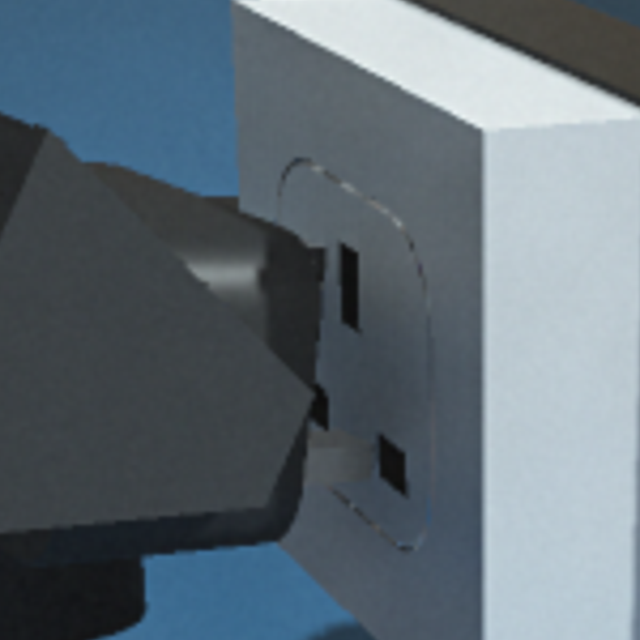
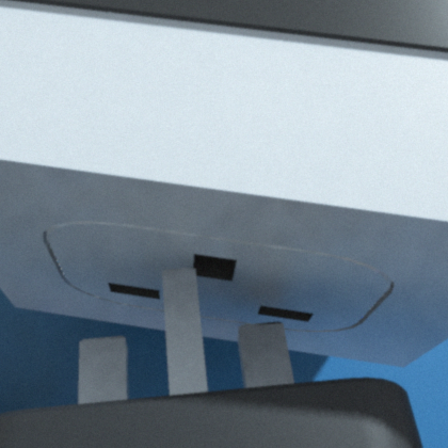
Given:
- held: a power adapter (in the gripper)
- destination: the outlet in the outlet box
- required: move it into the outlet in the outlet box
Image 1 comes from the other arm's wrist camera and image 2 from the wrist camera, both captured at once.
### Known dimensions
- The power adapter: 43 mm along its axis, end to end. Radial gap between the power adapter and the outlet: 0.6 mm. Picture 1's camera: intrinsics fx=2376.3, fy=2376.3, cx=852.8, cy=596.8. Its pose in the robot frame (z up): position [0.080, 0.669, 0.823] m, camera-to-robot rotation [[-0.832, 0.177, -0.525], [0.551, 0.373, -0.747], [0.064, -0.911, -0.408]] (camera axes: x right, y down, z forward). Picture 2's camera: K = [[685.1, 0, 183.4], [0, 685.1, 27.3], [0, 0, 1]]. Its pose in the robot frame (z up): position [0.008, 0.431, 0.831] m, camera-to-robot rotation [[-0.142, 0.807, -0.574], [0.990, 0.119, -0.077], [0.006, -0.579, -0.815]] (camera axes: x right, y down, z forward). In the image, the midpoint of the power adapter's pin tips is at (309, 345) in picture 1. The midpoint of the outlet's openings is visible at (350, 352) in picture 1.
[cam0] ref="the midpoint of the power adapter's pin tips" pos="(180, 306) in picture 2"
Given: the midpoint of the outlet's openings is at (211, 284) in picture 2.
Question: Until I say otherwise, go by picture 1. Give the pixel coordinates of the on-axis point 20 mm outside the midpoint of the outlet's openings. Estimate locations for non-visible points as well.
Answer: (173, 375)
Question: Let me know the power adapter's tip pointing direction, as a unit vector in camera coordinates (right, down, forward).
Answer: [0.67, -0.10, 0.74]
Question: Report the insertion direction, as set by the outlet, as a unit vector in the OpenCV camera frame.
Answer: [0.83, -0.18, 0.53]
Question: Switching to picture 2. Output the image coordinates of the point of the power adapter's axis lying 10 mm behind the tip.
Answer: (187, 388)
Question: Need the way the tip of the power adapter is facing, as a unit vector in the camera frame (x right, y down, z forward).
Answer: [-0.08, -0.71, 0.70]
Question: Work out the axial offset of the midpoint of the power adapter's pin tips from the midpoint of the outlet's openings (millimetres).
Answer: 3.4
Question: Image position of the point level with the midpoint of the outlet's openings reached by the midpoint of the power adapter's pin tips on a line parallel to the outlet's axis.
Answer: (184, 280)
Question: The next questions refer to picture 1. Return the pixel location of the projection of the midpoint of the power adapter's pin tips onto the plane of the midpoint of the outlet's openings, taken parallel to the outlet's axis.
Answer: (337, 341)
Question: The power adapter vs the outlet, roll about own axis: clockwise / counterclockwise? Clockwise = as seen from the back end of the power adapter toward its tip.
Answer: Counterclockwise
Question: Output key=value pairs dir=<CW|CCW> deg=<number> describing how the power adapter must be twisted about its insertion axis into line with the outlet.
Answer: dir=CW deg=2
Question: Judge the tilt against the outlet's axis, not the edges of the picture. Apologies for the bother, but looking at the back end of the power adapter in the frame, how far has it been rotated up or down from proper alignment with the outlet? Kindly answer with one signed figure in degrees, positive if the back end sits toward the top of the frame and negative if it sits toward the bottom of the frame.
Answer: +5°
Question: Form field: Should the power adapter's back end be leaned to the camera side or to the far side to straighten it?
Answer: The back end should be leaned 15° to the far side.
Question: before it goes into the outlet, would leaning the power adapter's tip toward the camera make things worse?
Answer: no
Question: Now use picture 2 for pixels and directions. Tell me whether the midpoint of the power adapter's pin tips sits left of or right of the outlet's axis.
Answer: Left
